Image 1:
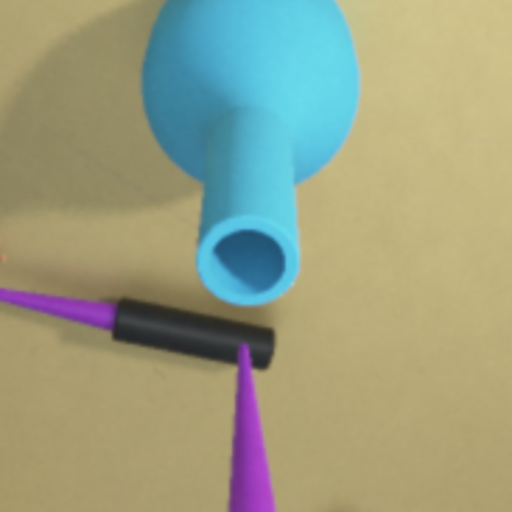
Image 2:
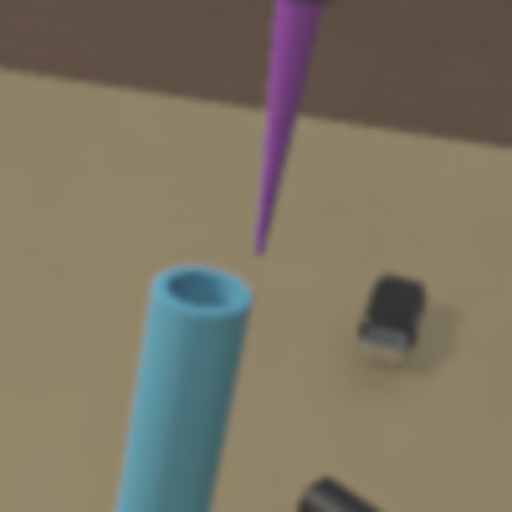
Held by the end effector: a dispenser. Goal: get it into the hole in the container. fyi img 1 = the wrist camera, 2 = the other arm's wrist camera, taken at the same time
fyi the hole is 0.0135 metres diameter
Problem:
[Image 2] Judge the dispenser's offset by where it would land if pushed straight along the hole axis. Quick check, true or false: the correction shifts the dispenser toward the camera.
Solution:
True

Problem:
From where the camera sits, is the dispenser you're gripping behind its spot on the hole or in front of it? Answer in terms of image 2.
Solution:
Behind

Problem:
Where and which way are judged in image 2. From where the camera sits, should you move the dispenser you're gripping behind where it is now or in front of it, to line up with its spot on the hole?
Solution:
In front

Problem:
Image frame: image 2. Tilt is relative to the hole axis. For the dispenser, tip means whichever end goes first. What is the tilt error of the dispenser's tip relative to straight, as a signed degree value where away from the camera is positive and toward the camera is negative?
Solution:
-3°

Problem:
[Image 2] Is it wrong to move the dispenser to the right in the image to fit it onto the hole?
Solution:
Yes
